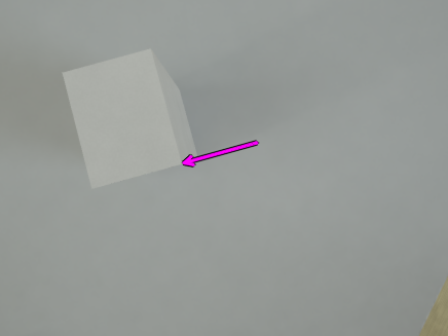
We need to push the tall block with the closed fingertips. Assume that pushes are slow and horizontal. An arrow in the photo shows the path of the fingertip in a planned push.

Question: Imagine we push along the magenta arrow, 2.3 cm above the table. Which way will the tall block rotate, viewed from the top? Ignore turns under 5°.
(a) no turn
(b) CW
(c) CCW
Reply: b
